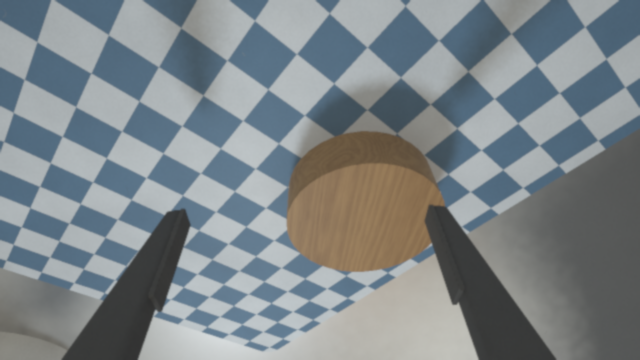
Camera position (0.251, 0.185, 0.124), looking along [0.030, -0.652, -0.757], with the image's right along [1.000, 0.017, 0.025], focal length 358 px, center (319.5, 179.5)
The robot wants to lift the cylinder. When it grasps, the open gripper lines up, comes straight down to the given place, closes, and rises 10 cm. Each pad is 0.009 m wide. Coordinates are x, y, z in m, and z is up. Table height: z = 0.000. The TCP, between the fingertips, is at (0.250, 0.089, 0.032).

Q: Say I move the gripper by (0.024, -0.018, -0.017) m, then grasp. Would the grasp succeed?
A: Yes
